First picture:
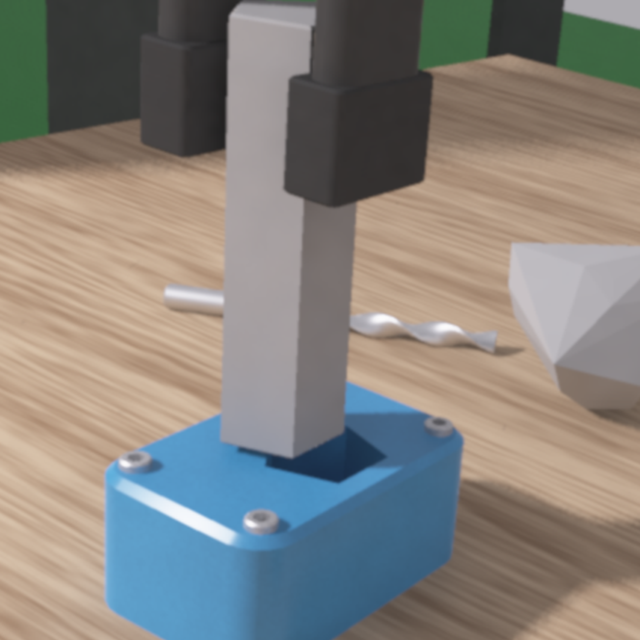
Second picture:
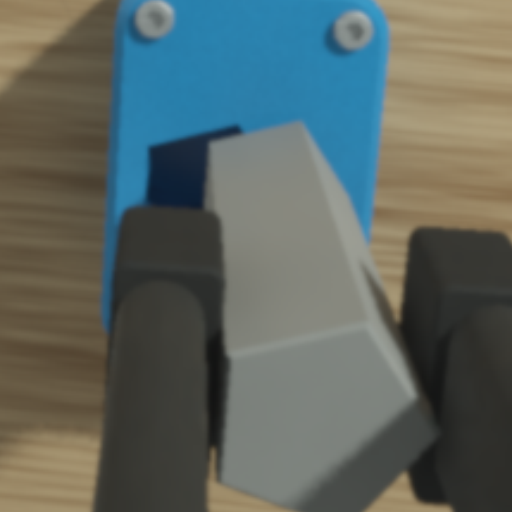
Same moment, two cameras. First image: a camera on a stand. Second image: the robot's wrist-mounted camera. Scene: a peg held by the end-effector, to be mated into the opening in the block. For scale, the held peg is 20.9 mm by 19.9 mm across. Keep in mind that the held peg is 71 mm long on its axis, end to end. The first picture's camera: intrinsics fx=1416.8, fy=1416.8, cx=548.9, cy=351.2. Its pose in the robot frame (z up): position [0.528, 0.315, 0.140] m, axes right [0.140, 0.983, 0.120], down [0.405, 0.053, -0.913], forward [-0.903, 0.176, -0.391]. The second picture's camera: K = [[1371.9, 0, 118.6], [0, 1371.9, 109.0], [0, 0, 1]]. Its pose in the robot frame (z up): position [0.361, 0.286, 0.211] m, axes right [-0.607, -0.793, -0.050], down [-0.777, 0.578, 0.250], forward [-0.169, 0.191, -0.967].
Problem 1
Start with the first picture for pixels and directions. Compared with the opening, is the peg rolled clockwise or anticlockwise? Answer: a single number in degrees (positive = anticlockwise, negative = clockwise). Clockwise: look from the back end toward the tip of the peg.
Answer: 0
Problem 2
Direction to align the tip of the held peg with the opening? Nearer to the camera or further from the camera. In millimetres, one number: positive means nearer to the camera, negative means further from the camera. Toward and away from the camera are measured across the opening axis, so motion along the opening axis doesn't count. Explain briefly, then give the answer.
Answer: The first picture: tip at (278, 430), opening at (322, 452)
The second picture: tip at (269, 190), opening at (208, 194)
Let g be the gap along the axis, d the offset away from the first picture's camera, and s the offset to the right in the first picture
s ≈ -7.6 mm
In the first picture it looks 3.4 mm out along the axis: 0.88 g + 0.47 d + 0.01 s = 3.4
In the second picture it looks -0.2 mm out along the axis: 0.31 g + 0.79 d + 0.53 s = -0.2
Solving: g = 1.7 mm, d = 4.2 mm
Final answer: 4.2
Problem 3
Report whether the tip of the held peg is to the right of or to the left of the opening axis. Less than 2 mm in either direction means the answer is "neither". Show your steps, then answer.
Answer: Tip at (278, 430), opening at (322, 452)
Gap along the axis ≈ 1.7 mm
Pushed straight in, it lands at (278, 439)
Its miss has a component of 44.8 px to the left
Scale that way ≈ 5.93 px/mm
Offset = 44.8 / 5.93 = 7.6 mm
Final answer: Left
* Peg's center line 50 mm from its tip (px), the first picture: (289, 147)
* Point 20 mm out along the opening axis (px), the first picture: (329, 344)
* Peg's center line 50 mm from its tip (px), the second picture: (299, 333)
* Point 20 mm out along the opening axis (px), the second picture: (210, 242)
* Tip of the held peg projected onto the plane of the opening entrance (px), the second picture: (268, 186)
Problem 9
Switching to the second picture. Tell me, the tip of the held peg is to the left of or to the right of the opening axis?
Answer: Right
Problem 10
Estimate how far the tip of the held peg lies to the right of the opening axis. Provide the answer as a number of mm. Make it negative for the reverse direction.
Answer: 8.6
